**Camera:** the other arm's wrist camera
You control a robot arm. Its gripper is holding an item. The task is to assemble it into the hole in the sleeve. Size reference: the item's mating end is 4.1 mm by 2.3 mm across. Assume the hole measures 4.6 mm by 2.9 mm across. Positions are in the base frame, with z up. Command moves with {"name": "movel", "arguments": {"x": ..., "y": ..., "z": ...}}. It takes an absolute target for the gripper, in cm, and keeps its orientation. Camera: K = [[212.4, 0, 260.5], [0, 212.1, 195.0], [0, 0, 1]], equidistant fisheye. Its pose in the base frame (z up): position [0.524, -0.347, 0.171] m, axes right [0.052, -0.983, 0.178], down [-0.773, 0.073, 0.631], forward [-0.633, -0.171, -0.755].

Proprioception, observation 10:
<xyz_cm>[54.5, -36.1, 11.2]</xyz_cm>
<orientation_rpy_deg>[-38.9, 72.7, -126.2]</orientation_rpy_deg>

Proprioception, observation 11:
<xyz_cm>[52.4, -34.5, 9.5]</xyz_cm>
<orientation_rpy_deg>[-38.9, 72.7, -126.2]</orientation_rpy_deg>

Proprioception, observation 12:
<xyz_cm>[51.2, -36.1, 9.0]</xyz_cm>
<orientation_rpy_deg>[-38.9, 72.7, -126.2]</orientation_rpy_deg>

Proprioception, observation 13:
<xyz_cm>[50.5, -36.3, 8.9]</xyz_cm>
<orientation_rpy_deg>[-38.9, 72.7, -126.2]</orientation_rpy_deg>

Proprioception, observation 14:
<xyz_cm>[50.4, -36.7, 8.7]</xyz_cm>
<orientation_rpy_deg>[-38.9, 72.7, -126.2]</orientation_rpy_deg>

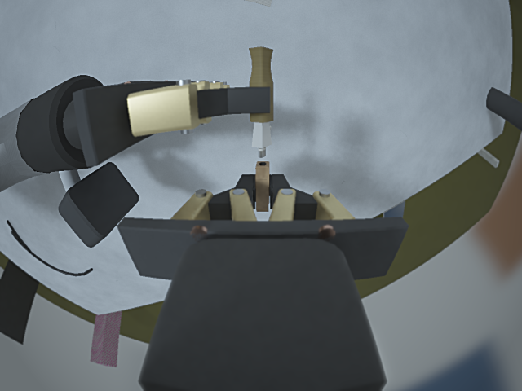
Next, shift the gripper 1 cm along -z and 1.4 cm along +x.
{"name": "movel", "arguments": {"x": 51.8, "y": -36.7, "z": 7.7}}

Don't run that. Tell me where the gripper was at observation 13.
[50.5, -36.3, 8.9]

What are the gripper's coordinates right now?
[50.4, -36.7, 8.7]

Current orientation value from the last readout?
[-38.9, 72.7, -126.2]
